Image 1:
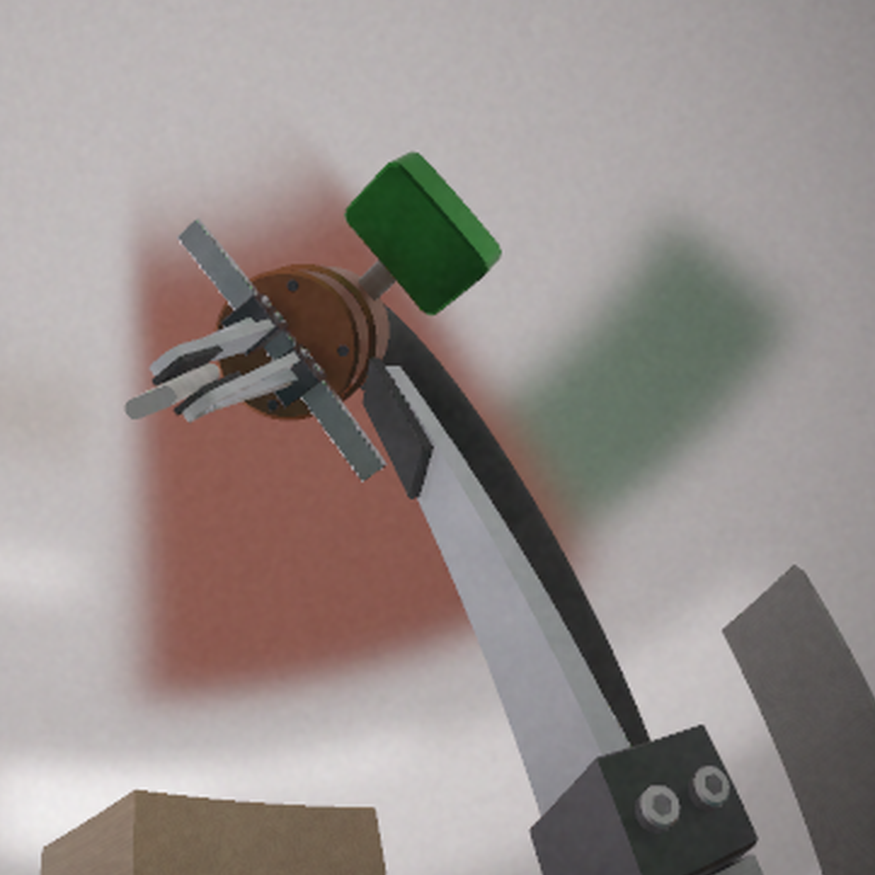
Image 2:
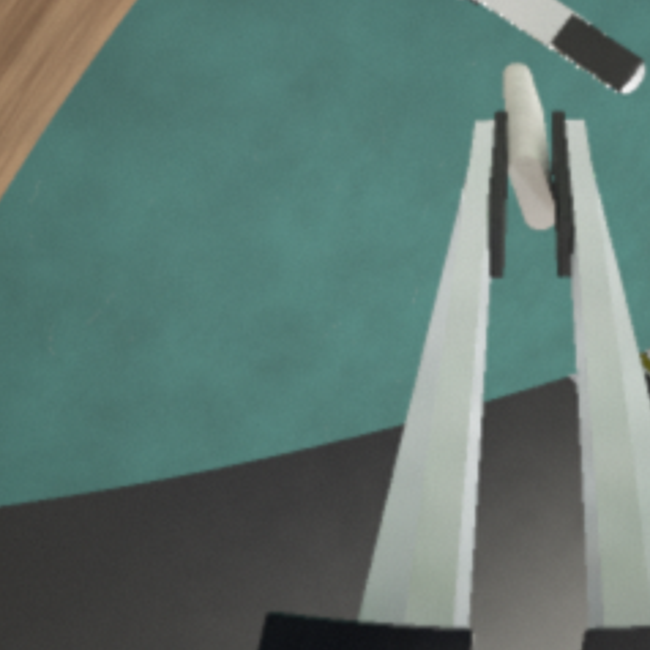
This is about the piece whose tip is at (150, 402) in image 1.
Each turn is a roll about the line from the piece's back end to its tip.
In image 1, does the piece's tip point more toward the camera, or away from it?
Toward
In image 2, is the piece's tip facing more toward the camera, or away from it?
Away
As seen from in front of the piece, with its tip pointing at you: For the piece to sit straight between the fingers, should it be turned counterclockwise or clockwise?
Counterclockwise
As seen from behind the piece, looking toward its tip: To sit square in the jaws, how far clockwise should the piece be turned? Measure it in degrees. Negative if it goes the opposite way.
+16
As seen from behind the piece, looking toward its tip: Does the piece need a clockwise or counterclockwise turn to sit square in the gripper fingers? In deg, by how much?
Clockwise, 16 deg
